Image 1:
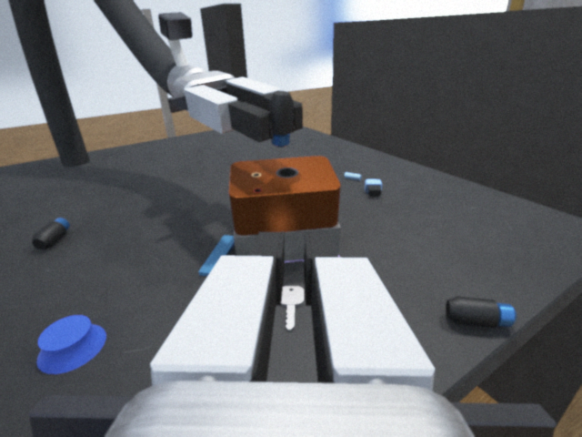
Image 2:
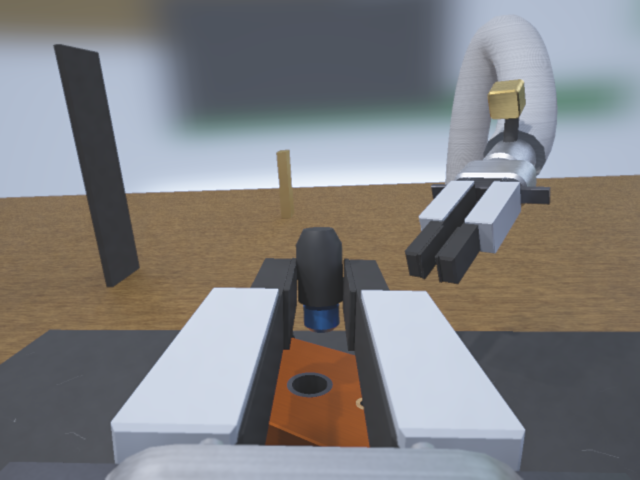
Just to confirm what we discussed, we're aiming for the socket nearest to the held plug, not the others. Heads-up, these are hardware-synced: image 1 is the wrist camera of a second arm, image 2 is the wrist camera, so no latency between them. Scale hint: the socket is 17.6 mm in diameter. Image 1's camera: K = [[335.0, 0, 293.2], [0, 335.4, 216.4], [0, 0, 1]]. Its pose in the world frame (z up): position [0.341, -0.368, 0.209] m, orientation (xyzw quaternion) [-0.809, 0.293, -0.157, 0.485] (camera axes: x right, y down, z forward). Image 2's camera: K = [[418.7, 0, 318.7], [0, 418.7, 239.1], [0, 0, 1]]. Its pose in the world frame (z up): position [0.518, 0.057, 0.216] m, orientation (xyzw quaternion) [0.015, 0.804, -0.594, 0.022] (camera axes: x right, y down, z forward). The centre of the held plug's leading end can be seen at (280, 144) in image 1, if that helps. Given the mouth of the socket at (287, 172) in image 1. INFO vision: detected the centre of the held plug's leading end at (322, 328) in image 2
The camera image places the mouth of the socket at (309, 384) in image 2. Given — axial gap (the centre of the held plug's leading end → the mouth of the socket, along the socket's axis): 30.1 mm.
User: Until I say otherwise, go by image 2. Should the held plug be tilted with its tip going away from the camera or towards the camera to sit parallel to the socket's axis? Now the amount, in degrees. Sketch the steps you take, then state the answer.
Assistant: Tip at (322, 328)
30 mm back along its center line: (319, 266)
If it were straight, that would be at (322, 266)
The difference has a component of 0.8 px away from the camera
At about 0.58 px/mm, that's 0.8 / 0.58 = 1.4 mm
Its rear end leans asin(1.4 / 30) = 3° that way, so its tip points towards the camera
So: away, 3 deg
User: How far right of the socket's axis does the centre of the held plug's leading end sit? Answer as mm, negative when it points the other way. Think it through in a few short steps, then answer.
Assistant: Tip at (322, 328), socket at (309, 384)
Gap along the axis ≈ 30.1 mm
Pushed straight in, it lands at (321, 386)
Its miss has a component of 11.9 px right
Scale that way ≈ 2.05 px/mm
Offset = 11.9 / 2.05 = 5.8 mm
So: 5.8
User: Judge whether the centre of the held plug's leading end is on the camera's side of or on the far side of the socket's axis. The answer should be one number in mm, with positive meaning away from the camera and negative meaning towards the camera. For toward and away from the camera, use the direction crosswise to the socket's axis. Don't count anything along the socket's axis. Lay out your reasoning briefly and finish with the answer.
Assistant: Image 2: tip at (322, 328), socket at (309, 384)
Image 1: tip at (280, 144), socket at (287, 172)
Let g be the gap along the axis, d the offset away from image 2's camera, and s the offset to the right in image 2
s ≈ 5.8 mm
In image 2 it looks 24.9 mm out along the axis: 0.86 g + 0.51 d - 0.01 s = 24.9
In image 1 it looks 25.7 mm out along the axis: 0.89 g - 0.36 d - 0.28 s = 25.7
Solving: g = 30.0 mm, d = -1.7 mm
So: -1.7
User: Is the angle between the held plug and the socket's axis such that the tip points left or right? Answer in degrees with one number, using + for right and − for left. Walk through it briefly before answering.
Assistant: Tip at (322, 328)
30 mm back along its center line: (319, 266)
If it were straight, that would be at (322, 266)
The difference has a component of 2.7 px left
At about 2.18 px/mm, that's 2.7 / 2.18 = 1.2 mm
Its rear end leans asin(1.2 / 30) = 2° that way, so its tip points right
So: 2
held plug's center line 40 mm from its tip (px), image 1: (281, 101)
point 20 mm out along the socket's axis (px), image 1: (286, 153)
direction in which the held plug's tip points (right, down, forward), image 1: [-0.05, 0.81, 0.58]
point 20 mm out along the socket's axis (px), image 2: (309, 346)
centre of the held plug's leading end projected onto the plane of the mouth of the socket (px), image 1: (281, 173)
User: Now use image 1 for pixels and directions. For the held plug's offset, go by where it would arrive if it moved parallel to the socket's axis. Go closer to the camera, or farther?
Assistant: Farther.
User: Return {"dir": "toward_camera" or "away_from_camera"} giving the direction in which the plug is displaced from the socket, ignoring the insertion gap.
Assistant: {"dir": "toward_camera"}
